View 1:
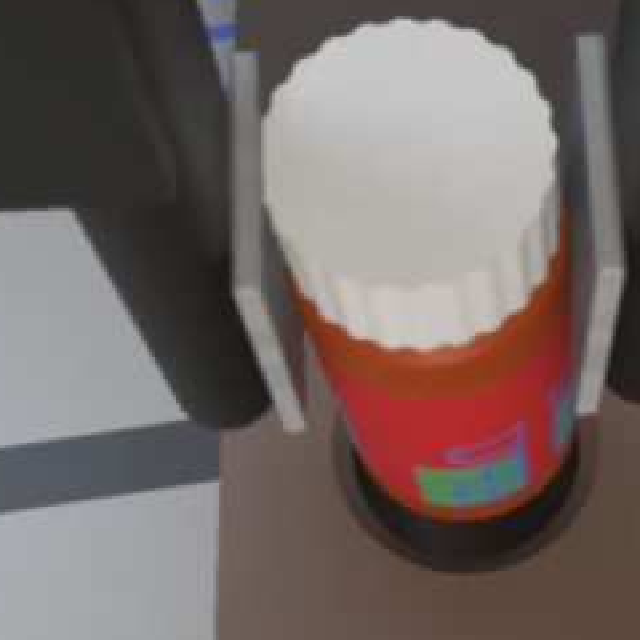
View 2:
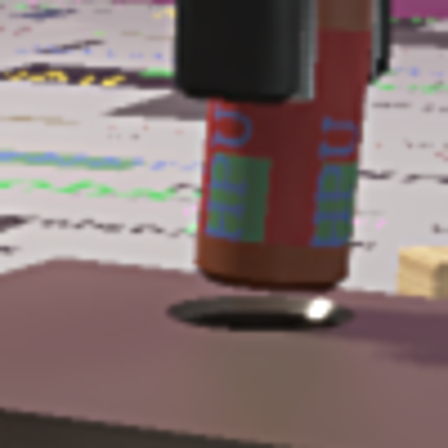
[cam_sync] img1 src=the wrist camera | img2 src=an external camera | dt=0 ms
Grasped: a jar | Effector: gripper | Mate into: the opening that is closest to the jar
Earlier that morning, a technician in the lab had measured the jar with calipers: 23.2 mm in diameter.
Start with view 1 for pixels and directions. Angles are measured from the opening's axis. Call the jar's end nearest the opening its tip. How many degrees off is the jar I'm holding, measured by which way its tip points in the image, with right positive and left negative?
3°
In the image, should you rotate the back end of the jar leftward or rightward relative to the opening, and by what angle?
Rightward, 3°
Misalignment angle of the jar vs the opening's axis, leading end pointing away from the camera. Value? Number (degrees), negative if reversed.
-2
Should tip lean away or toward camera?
away
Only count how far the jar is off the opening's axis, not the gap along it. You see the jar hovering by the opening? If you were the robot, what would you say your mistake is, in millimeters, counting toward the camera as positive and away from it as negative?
-1.3 mm
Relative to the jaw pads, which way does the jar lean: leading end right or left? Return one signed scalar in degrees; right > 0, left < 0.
+3
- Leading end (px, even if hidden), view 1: (465, 417)
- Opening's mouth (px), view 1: (466, 442)
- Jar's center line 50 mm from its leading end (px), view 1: (419, 213)
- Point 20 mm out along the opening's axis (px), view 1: (463, 385)
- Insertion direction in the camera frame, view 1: [-0.04, 0.29, 0.96]
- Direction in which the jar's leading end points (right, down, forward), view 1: [0.02, 0.33, 0.94]
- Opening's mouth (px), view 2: (260, 313)
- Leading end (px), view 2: (270, 283)
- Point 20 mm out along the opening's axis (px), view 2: (265, 180)
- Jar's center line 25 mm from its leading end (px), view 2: (285, 116)
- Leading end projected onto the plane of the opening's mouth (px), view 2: (269, 314)
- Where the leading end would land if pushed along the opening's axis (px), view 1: (466, 430)
